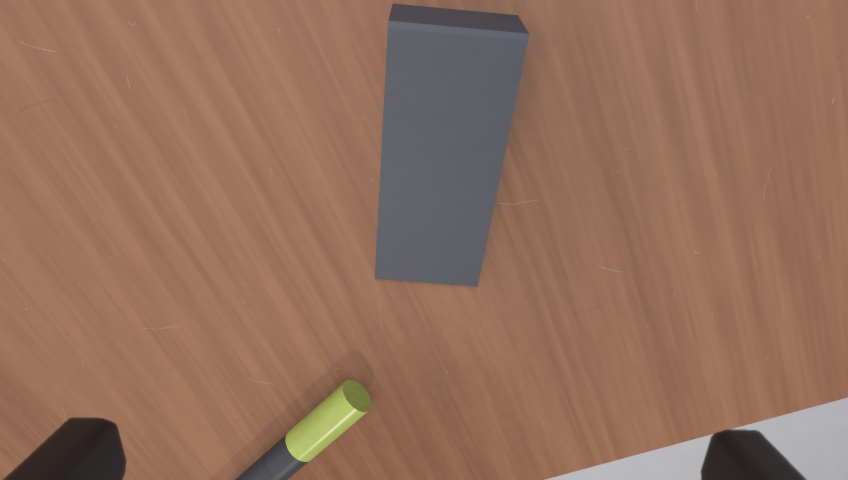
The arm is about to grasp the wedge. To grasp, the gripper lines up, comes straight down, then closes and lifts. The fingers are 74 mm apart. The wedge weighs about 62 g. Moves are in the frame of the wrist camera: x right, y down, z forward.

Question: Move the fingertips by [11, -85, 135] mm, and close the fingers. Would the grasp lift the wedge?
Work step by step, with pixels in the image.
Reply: Open fingertips: [340, 59] and [567, 64]
Their height above the table: 9 mm
Way in: clear.
The fingers overlap it by 18 mm from their tips.
Width at the pads: 41 mm
Once gripped, the pads press on it about 5° from head-on.
Weight: about 62 g
Center of mass: [444, 130], 23 mm horizontally from the middle of where it's gripped
The pads can hold that.
Answer: Yes

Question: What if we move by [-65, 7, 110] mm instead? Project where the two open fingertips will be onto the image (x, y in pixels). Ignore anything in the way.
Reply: [66, 352] and [323, 356]

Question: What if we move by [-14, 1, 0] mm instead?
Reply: [9, 454] and [593, 464]

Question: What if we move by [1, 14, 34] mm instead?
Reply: [212, 467] and [631, 474]

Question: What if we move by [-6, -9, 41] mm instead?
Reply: [186, 328] and [581, 336]

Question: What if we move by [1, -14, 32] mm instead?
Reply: [208, 309] and [632, 317]

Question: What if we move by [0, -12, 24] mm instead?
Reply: [187, 323] and [644, 332]
